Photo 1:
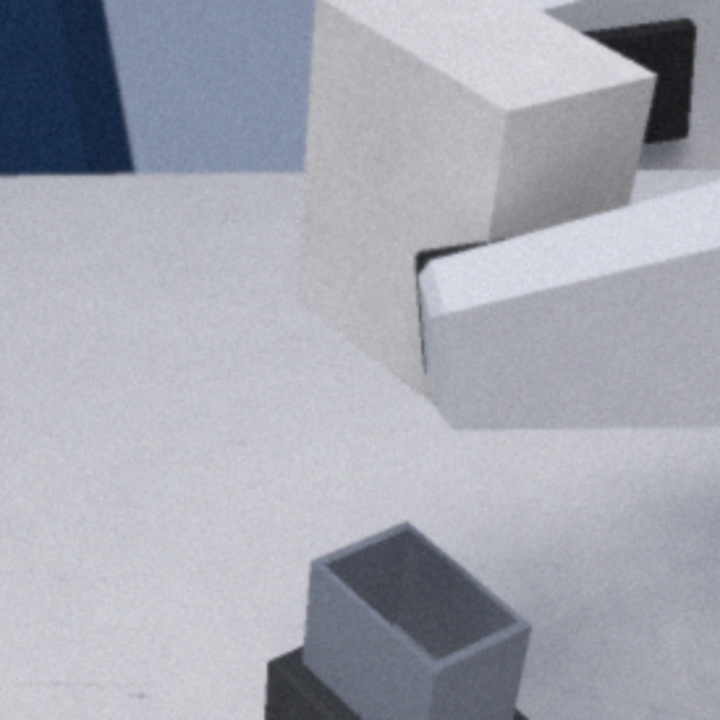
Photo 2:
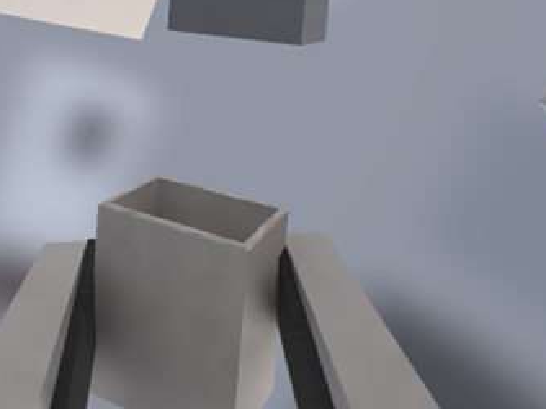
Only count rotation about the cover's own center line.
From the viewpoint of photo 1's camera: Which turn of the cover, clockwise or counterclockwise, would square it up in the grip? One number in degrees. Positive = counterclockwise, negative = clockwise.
-29
